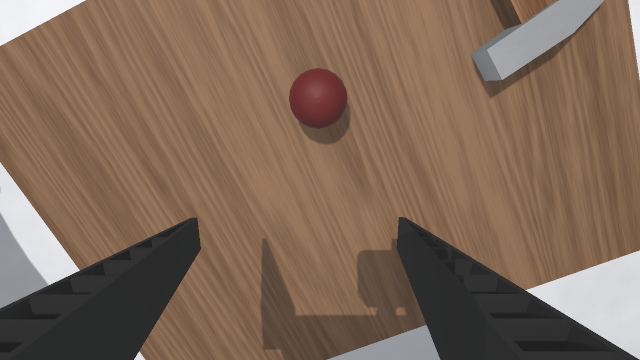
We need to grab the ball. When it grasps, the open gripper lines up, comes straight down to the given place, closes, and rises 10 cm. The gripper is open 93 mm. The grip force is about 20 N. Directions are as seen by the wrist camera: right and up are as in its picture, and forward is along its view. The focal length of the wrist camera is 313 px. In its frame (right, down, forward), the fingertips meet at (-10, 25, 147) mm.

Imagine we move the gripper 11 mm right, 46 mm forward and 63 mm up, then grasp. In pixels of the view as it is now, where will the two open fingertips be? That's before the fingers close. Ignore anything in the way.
(245, 118) and (396, 118)

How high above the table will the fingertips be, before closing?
24 mm

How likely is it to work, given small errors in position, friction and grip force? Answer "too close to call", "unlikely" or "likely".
too close to call
